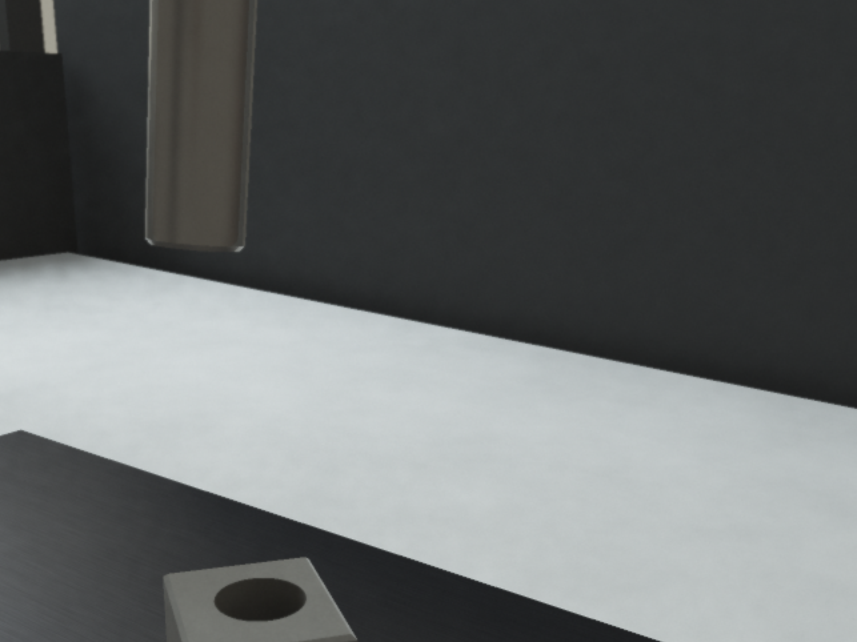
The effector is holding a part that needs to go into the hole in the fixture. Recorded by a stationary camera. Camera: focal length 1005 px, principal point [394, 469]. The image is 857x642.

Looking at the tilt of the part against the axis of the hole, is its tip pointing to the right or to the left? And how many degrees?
4° left

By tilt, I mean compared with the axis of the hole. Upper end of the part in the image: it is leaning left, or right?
right

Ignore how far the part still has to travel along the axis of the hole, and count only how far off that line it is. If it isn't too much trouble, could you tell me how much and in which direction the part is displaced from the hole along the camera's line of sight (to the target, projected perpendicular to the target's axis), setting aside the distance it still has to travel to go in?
3.5 mm away from the camera

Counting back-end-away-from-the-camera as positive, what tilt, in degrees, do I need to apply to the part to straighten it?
-4 degrees

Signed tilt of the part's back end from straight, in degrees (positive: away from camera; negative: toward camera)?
+4°
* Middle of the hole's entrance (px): [260, 598]
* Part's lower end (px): [195, 246]
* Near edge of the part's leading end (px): [194, 250]
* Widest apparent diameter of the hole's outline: 92 px
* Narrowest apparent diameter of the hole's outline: 43 px
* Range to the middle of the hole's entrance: 20.9 cm
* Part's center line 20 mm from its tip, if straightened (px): [190, 130]
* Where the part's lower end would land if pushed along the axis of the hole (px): [208, 593]
